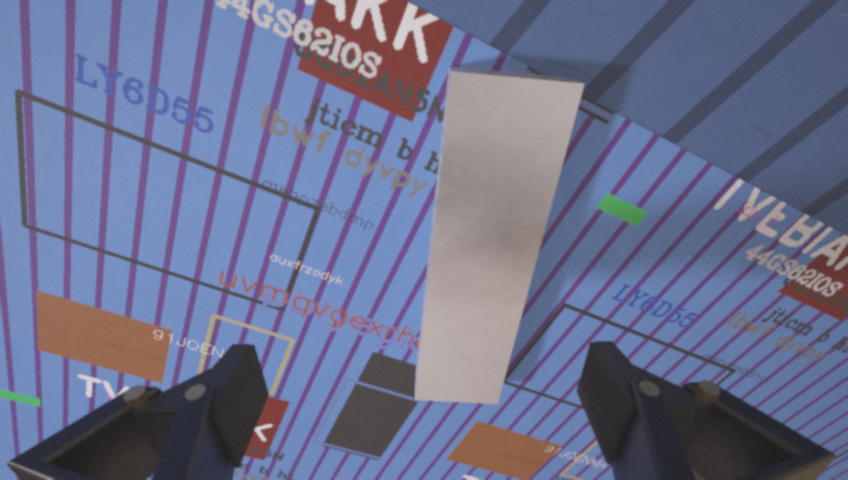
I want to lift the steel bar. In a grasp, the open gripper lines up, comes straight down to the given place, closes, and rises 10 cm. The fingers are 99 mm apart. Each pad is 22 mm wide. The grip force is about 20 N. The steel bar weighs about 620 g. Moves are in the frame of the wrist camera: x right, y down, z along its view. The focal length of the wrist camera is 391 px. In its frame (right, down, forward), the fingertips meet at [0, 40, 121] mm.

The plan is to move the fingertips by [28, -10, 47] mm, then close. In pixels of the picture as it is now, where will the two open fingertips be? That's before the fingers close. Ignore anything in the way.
[373, 308] and [603, 307]

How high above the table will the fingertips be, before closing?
7 mm

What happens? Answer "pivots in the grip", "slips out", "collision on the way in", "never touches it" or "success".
success

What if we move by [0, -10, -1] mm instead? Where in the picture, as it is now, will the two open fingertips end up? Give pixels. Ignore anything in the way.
[261, 339] and [583, 337]

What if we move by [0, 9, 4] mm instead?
[267, 394] and [577, 391]

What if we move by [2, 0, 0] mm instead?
[269, 369] and [589, 367]
